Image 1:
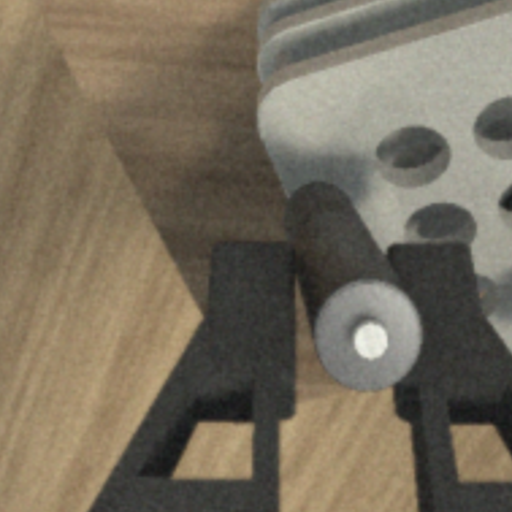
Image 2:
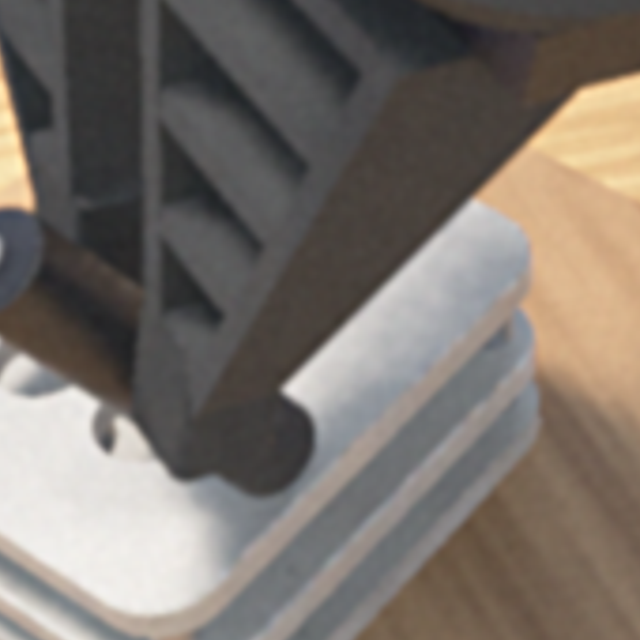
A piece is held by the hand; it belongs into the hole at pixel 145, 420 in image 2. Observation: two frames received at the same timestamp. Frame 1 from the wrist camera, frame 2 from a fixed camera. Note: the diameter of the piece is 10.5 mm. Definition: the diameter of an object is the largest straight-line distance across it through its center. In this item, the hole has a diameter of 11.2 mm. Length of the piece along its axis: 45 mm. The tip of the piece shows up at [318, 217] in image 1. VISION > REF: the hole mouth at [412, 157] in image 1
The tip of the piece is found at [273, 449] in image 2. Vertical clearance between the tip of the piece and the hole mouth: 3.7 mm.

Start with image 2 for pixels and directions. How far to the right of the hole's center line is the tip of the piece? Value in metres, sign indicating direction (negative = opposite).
0.0117
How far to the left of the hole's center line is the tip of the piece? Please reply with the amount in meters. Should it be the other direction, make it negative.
-0.0117
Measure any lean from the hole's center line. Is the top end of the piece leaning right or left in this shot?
Left.
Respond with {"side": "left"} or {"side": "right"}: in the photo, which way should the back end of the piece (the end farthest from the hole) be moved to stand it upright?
{"side": "right"}
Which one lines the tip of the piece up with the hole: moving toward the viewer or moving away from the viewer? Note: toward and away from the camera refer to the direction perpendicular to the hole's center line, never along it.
away
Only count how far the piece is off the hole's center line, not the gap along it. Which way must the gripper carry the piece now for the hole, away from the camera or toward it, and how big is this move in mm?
Away from the camera, 10.5 mm.
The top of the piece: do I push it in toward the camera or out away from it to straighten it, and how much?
Out away from the camera, 7 degrees
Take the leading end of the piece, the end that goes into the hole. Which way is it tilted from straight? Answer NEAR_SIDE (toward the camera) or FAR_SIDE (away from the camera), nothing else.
FAR_SIDE
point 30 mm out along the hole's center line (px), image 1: [454, 328]
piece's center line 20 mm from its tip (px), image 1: [336, 259]
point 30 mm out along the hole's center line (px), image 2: [95, 214]
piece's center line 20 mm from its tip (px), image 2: [155, 370]
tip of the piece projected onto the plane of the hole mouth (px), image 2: [277, 472]
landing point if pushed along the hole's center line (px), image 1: [317, 200]
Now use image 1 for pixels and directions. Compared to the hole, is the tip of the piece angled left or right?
Left.
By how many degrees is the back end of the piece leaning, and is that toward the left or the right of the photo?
7°, toward the right.
